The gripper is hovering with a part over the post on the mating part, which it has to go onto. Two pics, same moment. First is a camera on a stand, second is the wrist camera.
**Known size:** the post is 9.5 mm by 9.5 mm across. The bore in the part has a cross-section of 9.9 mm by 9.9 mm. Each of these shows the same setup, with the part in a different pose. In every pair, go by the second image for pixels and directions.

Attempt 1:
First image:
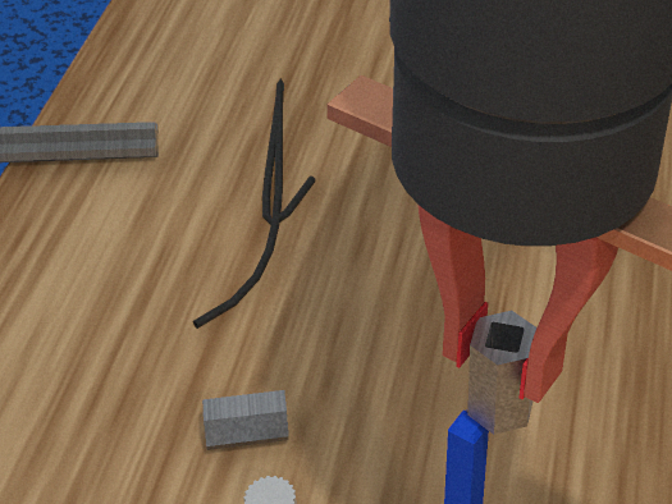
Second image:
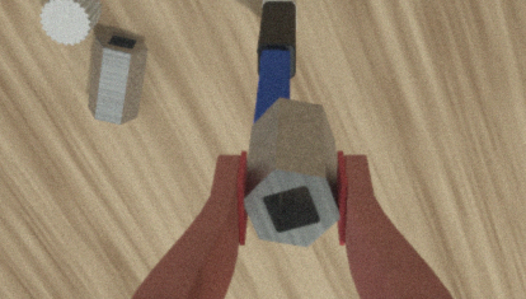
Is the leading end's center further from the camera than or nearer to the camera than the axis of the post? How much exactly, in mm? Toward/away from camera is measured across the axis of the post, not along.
nearer, 9 mm
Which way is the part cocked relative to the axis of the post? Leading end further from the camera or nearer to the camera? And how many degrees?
nearer, 2°
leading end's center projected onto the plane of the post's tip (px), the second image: (293, 127)
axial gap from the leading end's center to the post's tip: 3 mm

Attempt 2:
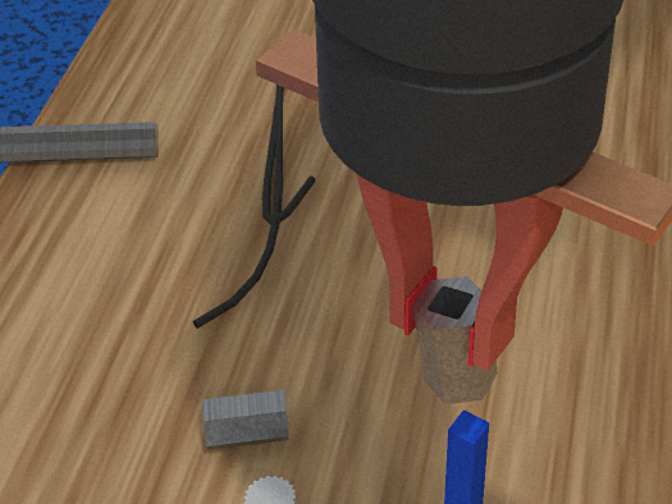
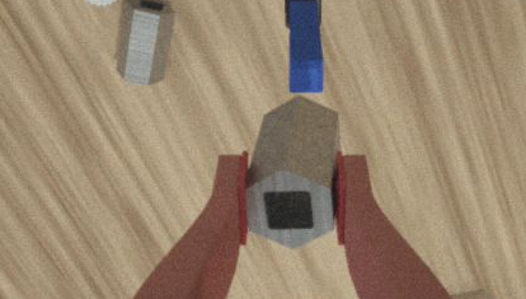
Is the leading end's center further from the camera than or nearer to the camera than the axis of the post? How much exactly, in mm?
further, 4 mm
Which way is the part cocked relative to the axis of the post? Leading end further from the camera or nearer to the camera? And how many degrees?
nearer, 4°
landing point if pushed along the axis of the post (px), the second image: (301, 93)
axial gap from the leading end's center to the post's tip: 24 mm

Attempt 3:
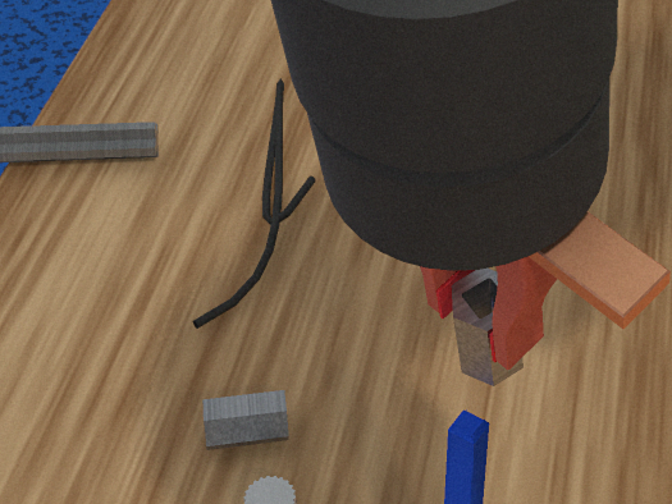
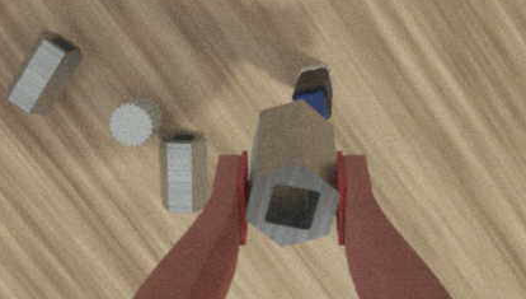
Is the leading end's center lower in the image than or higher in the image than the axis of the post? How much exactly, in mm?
higher, 10 mm
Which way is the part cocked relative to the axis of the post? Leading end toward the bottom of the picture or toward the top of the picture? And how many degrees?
up, 13°
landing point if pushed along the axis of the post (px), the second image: (297, 116)
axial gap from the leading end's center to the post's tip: 22 mm

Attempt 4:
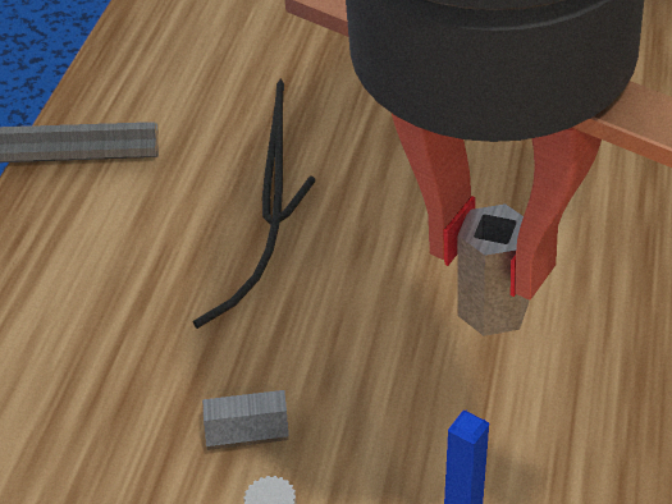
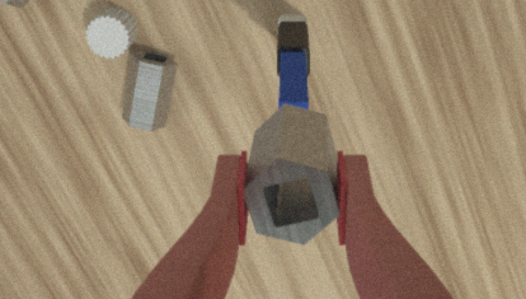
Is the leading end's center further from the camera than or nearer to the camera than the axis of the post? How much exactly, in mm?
nearer, 9 mm
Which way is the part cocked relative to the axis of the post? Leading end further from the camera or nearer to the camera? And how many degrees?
nearer, 1°
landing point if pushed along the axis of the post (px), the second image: (295, 89)
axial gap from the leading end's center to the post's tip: 41 mm

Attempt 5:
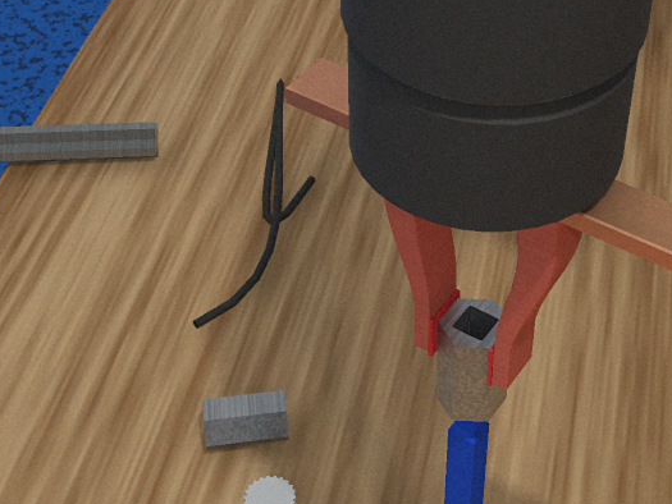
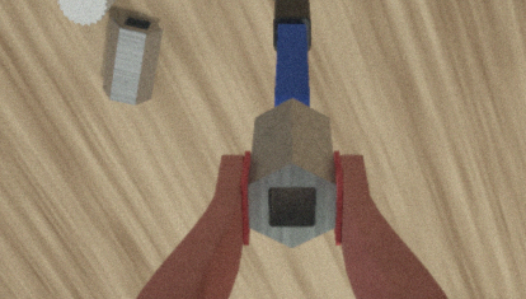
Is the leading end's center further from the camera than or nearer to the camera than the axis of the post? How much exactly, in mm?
0 mm
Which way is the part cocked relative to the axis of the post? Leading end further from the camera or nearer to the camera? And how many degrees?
0°
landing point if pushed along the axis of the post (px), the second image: (292, 114)
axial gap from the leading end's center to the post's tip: 12 mm
